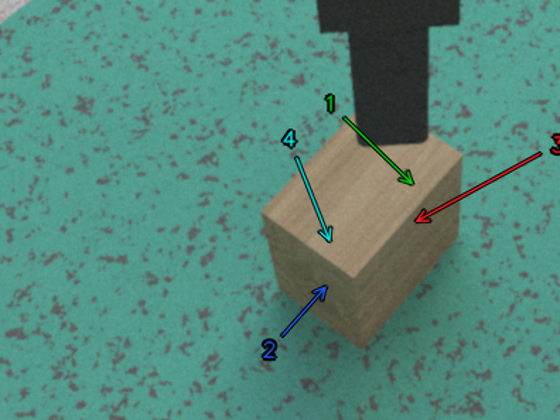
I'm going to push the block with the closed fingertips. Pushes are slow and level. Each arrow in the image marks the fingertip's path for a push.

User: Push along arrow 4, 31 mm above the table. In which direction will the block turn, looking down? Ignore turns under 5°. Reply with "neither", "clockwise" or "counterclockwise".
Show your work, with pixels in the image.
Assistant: The push goes from (296, 158) to (329, 240).
In the image, it goes mostly down.
The center of mass is at (366, 225). Projected to the push's height, it's at (366, 219).
The push's line passes left of the center of mass.
Pushing down, left of the center of mass, turns it counterclockwise.
Answer: counterclockwise
